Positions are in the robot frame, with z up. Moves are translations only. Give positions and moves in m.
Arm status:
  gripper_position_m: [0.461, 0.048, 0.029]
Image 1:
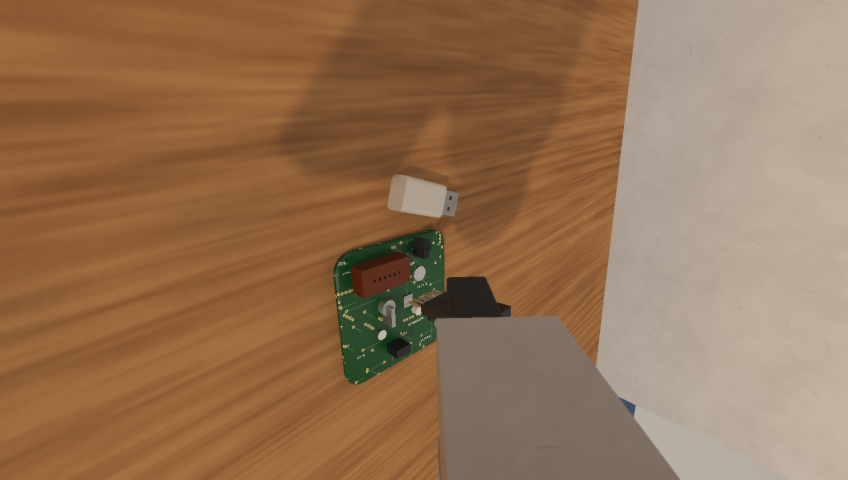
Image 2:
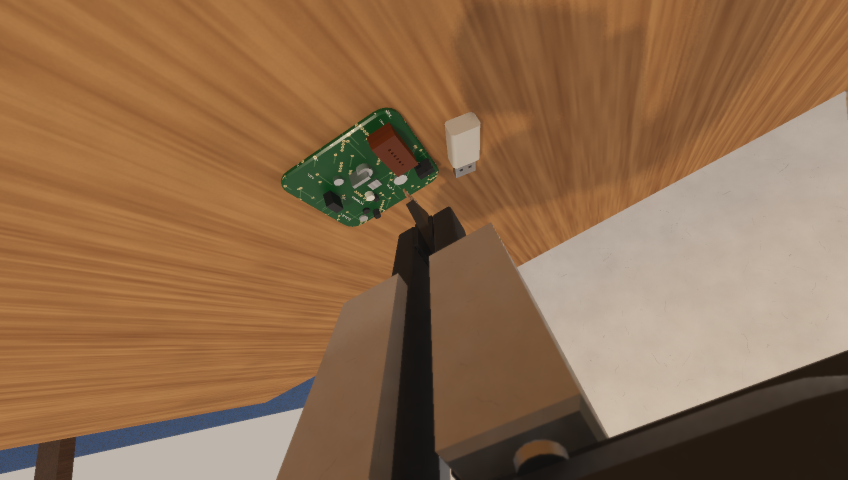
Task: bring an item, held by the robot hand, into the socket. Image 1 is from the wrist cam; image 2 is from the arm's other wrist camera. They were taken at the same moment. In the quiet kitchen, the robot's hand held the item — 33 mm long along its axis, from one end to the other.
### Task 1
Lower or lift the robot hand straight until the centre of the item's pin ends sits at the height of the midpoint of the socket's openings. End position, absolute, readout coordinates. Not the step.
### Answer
[0.461, 0.048, 0.008]
